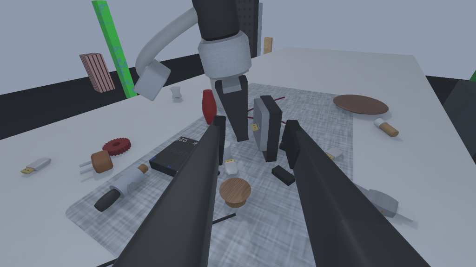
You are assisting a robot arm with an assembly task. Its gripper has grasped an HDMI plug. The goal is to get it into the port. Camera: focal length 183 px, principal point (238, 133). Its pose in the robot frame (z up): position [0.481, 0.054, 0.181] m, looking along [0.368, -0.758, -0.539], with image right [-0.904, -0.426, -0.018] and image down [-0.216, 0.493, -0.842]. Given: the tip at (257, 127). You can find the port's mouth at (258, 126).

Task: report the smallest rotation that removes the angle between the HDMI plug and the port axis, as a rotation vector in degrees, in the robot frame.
[5, -8, -3]
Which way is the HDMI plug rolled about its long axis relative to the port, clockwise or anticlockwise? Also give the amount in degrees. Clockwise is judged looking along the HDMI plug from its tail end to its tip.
Unclear from this view: somewhere between 22° clockwise and 30° anticlockwise. I'd look again from closer, or from another side.
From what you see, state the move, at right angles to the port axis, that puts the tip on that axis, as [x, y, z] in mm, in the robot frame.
[-0.1, 0.2, 2.1]
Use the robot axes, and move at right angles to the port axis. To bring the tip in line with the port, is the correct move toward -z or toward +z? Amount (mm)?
2 mm +z
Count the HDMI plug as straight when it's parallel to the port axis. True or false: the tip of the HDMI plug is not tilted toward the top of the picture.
False
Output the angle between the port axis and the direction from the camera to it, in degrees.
79
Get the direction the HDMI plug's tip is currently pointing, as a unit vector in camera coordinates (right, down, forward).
[0.97, -0.24, 0.04]
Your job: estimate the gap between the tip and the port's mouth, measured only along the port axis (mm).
2
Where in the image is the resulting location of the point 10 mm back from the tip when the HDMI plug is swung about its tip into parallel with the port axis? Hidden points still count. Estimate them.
(251, 127)
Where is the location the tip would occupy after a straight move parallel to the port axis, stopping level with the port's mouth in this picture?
(258, 127)
